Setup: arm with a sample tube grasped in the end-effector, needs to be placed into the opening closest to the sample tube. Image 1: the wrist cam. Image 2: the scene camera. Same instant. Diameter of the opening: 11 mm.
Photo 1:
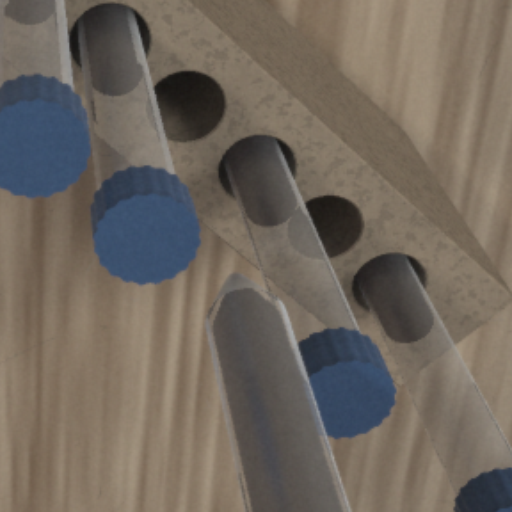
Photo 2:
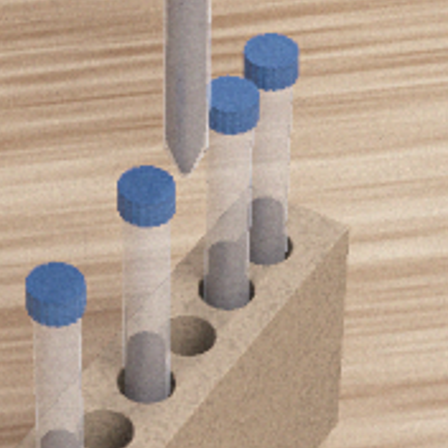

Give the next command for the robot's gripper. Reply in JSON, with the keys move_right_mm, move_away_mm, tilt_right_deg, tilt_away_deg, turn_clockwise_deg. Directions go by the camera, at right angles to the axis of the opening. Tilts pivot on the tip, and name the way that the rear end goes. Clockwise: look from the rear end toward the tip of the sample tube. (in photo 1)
{"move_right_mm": 0.2, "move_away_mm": -0.7, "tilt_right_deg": 1, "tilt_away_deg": 0, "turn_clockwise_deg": 0}
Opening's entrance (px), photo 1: [185, 107]
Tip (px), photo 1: [235, 280]
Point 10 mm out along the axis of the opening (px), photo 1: [195, 140]
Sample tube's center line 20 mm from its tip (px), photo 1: [267, 402]
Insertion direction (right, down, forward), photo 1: [0.00, -0.46, 0.89]
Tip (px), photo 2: [185, 174]
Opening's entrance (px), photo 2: [187, 334]
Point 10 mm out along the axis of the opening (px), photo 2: [187, 297]
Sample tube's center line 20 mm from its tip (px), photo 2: [186, 90]
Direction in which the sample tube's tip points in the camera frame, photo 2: [0.09, 0.80, 0.59]
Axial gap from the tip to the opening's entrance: 42 mm
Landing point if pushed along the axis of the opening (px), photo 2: [183, 335]
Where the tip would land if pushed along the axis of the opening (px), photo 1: [185, 112]
